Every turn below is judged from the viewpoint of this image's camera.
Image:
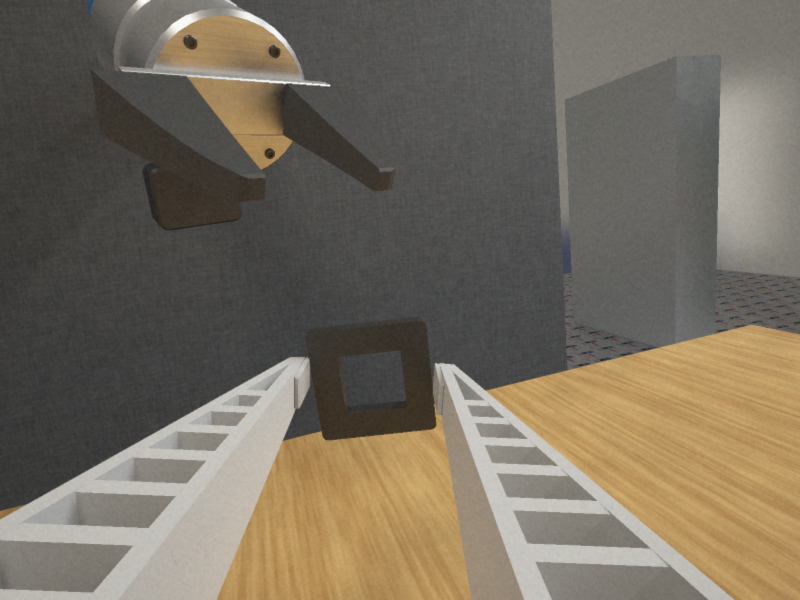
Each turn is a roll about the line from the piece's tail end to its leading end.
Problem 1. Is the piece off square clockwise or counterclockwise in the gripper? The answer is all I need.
counterclockwise
